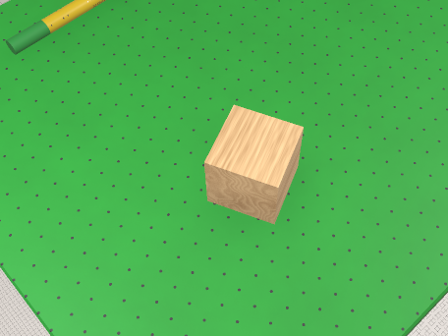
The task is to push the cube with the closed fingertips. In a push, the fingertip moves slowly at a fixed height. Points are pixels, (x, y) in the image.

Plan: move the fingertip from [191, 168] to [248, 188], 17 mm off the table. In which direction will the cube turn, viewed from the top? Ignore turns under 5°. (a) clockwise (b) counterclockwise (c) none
b
